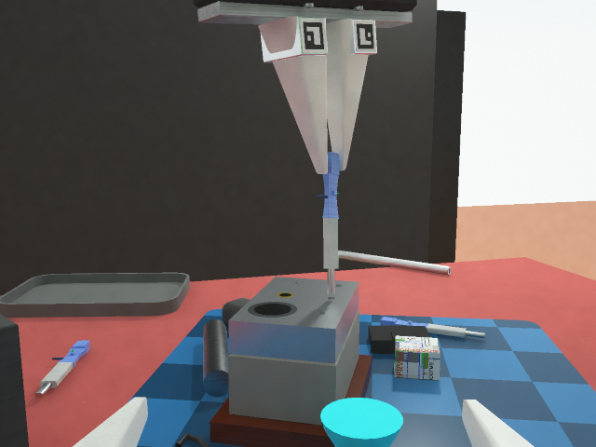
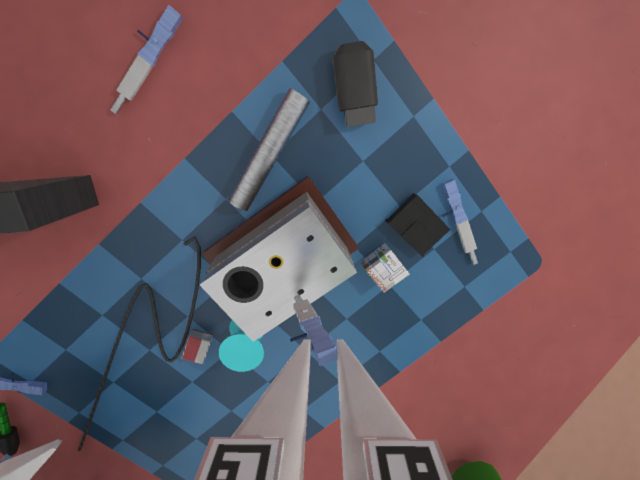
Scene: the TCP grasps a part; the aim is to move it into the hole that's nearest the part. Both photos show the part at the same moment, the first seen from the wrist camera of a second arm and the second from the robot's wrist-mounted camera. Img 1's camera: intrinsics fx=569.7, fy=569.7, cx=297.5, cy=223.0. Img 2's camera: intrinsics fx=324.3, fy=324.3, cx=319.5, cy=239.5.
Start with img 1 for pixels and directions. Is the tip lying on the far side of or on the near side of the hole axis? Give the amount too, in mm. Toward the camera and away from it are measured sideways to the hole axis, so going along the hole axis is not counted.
2.8 mm to the near side
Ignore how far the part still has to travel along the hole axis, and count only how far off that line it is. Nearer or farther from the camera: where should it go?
farther
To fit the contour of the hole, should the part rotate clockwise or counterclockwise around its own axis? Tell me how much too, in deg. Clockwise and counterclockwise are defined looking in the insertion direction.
Can't tell exactly from this view: somewhere between 13° counterclockwise and 48° counterclockwise. I'd look again from closer, or from another side.
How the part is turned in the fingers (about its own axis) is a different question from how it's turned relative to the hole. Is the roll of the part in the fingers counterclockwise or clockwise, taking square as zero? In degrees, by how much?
Unclear from this view: somewhere between 11° clockwise and 23° counterclockwise. A closer look or another angle would help.
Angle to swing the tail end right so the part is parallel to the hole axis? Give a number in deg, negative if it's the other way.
1
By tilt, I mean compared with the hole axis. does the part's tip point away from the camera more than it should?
no
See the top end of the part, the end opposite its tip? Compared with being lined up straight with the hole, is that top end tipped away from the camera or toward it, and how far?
Away from the camera, 13 degrees.
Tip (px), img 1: (330, 293)
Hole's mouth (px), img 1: (331, 298)
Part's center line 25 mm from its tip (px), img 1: (330, 244)
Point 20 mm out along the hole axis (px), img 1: (331, 260)
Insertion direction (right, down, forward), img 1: [0.00, 0.99, 0.17]
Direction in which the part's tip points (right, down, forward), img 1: [0.00, 1.00, -0.06]
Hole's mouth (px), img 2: (300, 292)
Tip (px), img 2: (297, 297)
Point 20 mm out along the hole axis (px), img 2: (301, 308)
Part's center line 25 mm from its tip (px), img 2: (305, 312)
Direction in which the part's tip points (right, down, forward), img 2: [-0.23, -0.14, 0.96]
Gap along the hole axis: 3.3 mm
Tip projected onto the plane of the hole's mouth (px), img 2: (297, 294)
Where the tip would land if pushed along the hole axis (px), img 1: (330, 299)
